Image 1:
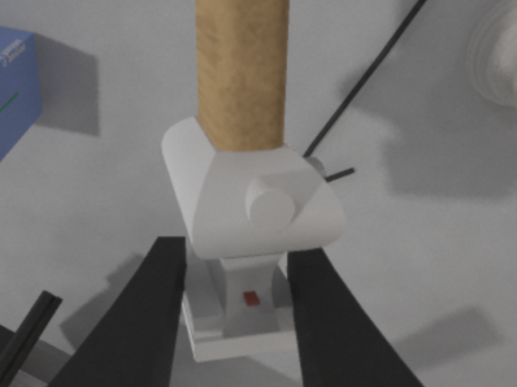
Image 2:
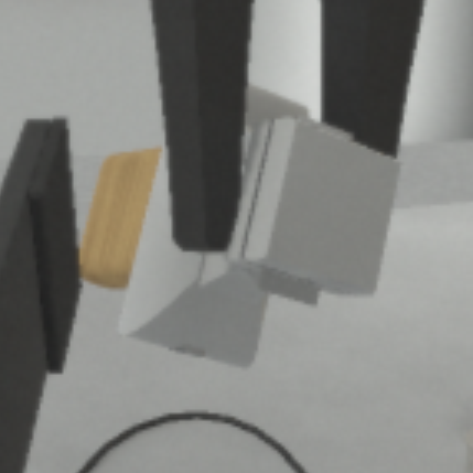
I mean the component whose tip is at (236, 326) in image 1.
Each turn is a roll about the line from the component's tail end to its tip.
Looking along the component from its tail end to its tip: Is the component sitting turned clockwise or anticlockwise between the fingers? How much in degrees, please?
Anticlockwise, 12.5°
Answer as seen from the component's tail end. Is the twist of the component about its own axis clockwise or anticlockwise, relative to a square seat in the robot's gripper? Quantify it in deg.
Anticlockwise, 12.5°
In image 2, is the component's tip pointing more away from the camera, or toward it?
Toward
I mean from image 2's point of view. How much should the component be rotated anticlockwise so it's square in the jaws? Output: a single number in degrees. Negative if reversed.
+12.5
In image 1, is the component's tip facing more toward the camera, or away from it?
Away
